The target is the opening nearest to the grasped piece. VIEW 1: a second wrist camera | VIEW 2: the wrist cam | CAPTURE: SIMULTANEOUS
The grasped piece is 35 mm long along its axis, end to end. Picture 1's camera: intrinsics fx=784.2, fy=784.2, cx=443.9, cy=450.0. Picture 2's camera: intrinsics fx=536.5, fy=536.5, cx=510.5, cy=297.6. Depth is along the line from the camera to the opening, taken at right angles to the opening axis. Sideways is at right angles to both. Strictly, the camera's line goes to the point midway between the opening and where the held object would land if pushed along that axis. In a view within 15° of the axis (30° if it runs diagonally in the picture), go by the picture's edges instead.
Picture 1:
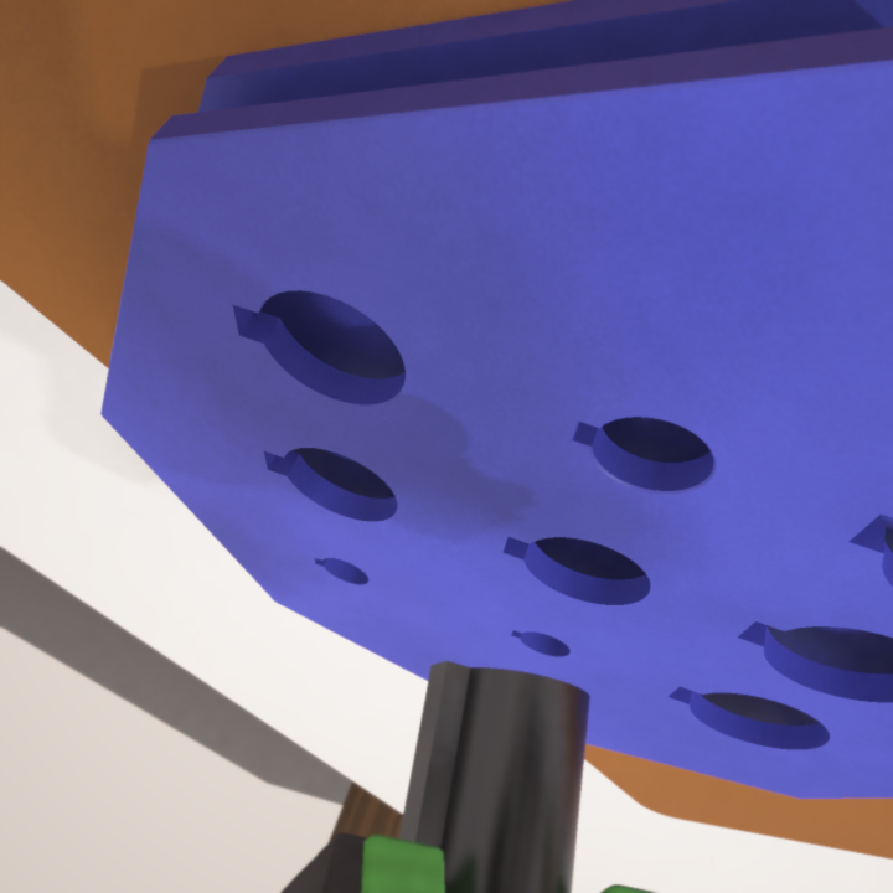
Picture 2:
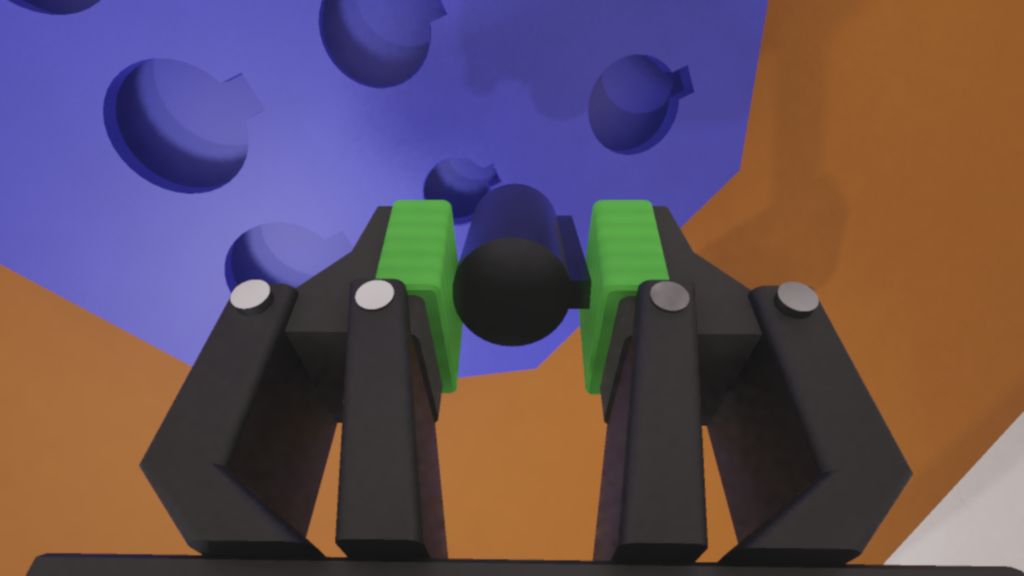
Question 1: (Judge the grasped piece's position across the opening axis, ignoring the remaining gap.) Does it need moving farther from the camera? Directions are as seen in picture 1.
Yes.
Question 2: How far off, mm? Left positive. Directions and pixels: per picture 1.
9.2 mm
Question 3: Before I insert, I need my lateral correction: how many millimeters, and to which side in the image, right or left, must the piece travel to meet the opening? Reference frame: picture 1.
9.2 mm, right
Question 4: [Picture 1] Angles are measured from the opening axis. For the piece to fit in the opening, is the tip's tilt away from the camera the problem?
No
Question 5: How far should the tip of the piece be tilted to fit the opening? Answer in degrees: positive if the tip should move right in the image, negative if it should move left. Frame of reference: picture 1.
+8.7°
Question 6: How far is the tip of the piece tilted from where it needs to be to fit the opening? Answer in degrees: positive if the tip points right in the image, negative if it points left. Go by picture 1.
-8.7°
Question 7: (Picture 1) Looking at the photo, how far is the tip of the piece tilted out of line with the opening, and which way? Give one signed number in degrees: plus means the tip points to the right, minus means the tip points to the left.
-8.7°
